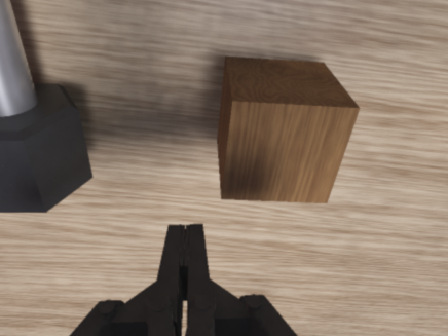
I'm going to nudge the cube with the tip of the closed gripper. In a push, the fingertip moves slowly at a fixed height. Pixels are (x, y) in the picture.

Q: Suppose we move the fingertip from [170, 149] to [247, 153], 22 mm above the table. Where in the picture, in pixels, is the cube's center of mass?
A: [274, 127]

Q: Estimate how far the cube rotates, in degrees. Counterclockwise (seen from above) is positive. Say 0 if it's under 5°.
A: 32
